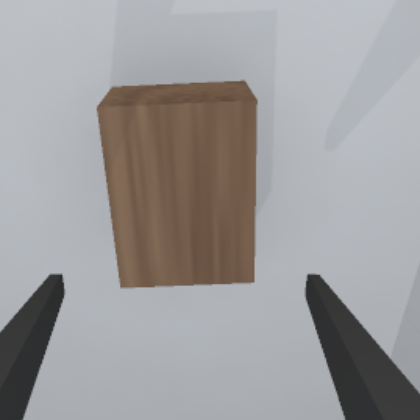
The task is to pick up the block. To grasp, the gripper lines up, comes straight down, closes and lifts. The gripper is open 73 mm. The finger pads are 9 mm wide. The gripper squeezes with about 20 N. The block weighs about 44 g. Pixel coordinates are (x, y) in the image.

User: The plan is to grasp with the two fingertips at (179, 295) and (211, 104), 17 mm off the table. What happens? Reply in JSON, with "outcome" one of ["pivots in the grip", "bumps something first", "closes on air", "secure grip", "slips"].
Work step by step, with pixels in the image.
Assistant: Way in: a finger hits the block at (201, 111).
Answer: {"outcome": "bumps something first"}
